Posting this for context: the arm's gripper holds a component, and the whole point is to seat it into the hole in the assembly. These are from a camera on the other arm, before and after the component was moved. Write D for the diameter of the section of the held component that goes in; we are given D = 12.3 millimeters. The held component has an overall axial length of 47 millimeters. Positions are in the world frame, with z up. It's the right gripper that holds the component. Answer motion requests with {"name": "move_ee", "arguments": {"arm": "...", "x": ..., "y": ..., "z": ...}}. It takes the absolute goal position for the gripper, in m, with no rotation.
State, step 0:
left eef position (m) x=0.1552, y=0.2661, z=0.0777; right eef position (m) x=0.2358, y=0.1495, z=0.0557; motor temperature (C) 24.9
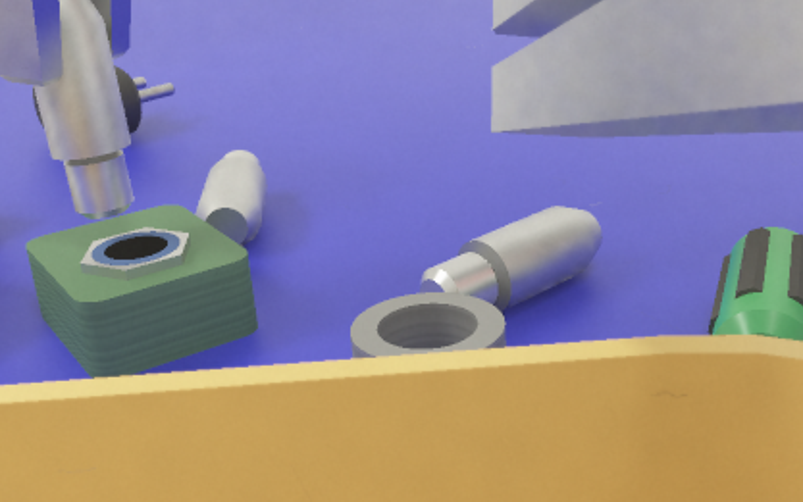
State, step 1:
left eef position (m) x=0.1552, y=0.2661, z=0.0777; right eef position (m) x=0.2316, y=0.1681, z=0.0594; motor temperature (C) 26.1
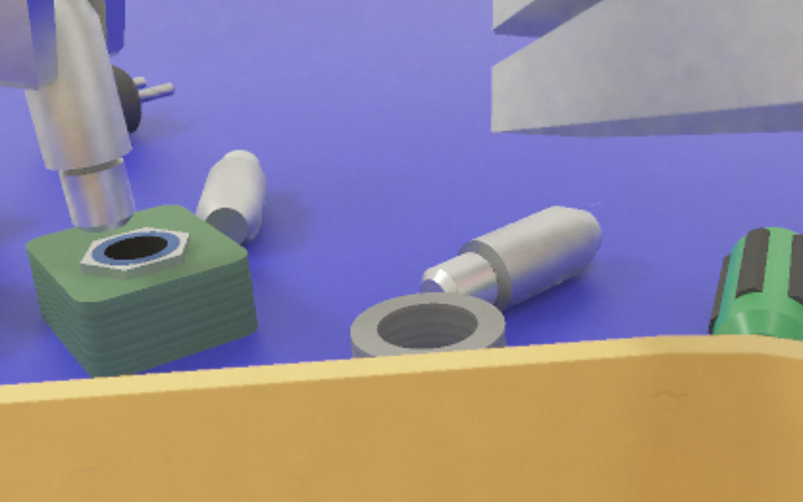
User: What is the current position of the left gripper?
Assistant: x=0.1552, y=0.2661, z=0.0777
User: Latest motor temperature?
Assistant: 26.1 C
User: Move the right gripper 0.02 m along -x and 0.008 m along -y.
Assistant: {"name": "move_ee", "arguments": {"arm": "right", "x": 0.2116, "y": 0.1601, "z": 0.0594}}
